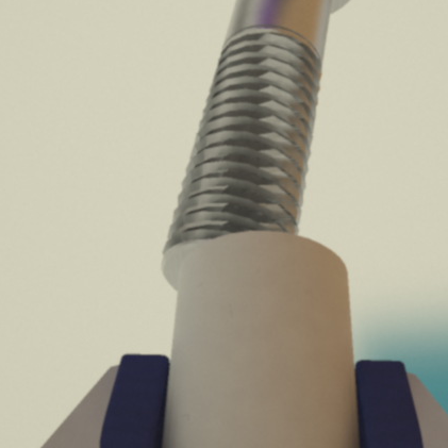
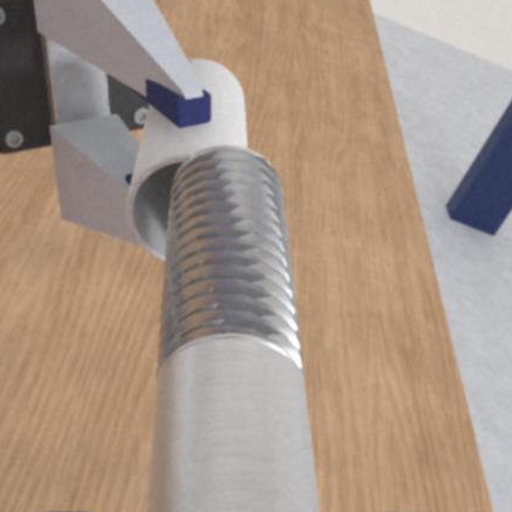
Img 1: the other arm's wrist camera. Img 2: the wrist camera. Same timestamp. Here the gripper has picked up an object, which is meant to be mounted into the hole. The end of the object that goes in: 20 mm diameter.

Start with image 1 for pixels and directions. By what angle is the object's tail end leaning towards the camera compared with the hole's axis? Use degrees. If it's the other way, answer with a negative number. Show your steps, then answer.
Tip at (223, 281)
50 mm back along its center line: (272, 54)
If it were straight, that would be at (236, 50)
The difference has a component of 0.6 px further from the camera
At about 3.84 px/mm, that's 0.6 / 3.84 = 0.2 mm
Its tail end leans asin(0.2 / 50) = 0° that way
Answer: 0
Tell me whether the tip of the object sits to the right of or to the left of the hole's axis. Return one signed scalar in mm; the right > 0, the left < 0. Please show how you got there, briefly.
Tip at (223, 281), hole at (263, 275)
Gap along the axis ≈ 2.7 mm
Pushed straight in, it lands at (222, 298)
Its miss has a component of 40.0 px to the left
Scale that way ≈ 7.08 px/mm
Offset = 40.0 / 7.08 = 5.6 mm
Answer: -5.6
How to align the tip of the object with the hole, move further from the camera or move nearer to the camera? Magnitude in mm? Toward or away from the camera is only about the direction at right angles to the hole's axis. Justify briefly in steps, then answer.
Image 1: tip at (223, 281), hole at (263, 275)
Image 2: tip at (226, 190), hole at (188, 213)
Let g be the gap along the axis, d the offset away from image 1's camera, and s the offset to the right in image 1
s ≈ -5.6 mm
In image 1 it looks -1.1 mm out along the axis: 0.87 g - 0.49 d - 0.02 s = -1.1
In image 2 it looks 6.3 mm across the axis (right is positive): 0.99 d + 0.14 s = 6.3
Solving: g = 2.6 mm, d = 7.2 mm
Answer: 7.2 mm nearer
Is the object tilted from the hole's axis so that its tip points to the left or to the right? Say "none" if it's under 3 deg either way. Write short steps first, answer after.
Tip at (223, 281)
50 mm back along its center line: (272, 54)
If it were straight, that would be at (236, 50)
The difference has a component of 36.5 px to the right
At about 5.2 px/mm, that's 36.5 / 5.2 = 7.0 mm
Its tail end leans asin(7.0 / 50) = 8° that way, so its tip points to the left
Answer: left
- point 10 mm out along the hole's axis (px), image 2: (186, 239)
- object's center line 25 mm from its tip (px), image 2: (228, 281)
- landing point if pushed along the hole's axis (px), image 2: (226, 183)
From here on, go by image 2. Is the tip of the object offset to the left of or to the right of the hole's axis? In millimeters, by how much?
6.6 mm right
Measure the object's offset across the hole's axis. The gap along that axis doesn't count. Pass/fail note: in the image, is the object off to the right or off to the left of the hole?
Off to the right
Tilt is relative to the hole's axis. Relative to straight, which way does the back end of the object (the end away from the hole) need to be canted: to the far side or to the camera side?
Camera side
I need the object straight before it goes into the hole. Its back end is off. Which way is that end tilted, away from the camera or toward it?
Away from the camera.
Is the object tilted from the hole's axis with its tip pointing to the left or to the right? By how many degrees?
1 deg left
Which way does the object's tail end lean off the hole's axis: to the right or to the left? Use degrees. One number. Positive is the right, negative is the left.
+1
